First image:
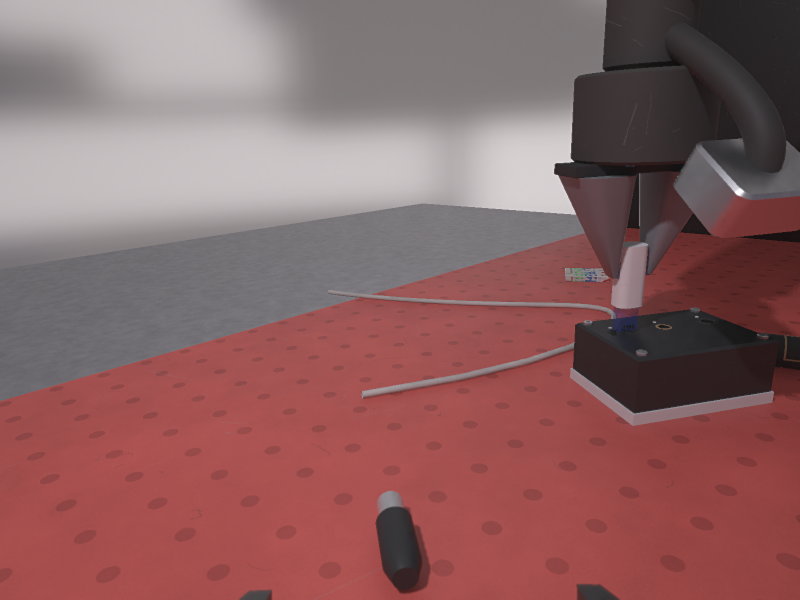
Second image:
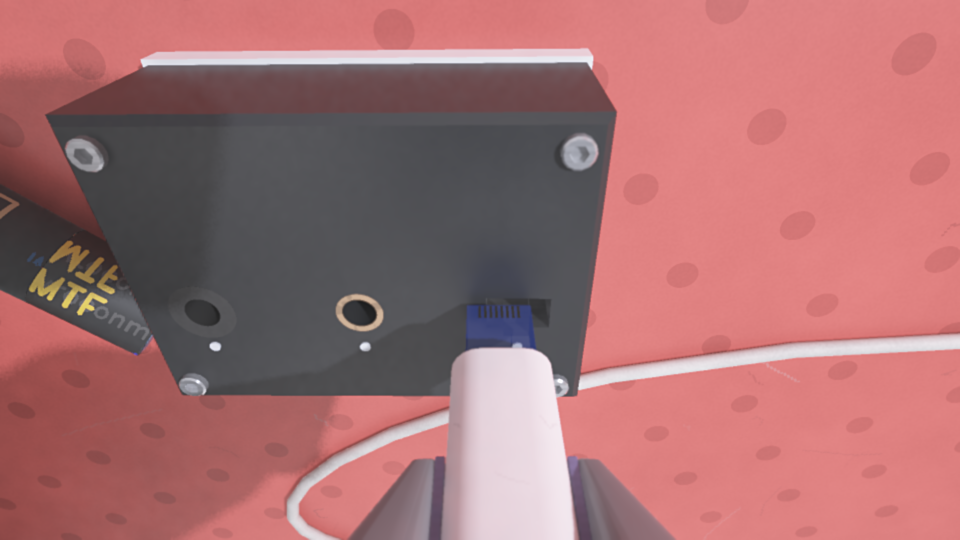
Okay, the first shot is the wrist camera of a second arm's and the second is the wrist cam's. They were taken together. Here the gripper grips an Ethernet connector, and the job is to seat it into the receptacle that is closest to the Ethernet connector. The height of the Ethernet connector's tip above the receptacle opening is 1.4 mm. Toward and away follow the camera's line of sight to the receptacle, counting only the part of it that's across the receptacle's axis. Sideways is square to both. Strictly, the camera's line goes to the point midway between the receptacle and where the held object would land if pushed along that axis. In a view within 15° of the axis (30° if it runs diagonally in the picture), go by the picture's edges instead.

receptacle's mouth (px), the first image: (618, 332)
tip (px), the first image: (624, 329)
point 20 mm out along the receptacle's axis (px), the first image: (621, 299)
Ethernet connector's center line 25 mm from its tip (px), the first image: (627, 288)
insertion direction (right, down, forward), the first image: [0.04, 0.96, 0.28]
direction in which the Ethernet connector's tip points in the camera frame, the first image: [0.05, 0.95, 0.31]
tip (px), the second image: (498, 318)
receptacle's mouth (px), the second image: (518, 313)
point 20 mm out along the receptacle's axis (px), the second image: (524, 394)
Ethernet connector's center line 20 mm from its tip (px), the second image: (502, 399)
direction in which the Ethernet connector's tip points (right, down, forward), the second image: [0.00, -0.55, 0.84]
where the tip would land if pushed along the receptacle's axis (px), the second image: (498, 314)
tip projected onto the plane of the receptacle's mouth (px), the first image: (624, 331)
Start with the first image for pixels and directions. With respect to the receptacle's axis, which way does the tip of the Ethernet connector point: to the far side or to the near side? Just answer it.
far side
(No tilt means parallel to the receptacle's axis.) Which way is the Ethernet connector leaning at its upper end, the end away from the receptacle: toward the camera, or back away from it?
Toward the camera
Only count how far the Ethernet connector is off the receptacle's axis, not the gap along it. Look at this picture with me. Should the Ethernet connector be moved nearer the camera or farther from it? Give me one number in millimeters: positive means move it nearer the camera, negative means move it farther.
+2.3 mm
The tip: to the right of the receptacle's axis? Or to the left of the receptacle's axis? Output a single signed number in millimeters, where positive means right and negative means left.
+3.0
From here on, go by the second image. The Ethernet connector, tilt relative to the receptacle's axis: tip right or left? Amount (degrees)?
1° left
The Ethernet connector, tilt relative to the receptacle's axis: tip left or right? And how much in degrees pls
1° left
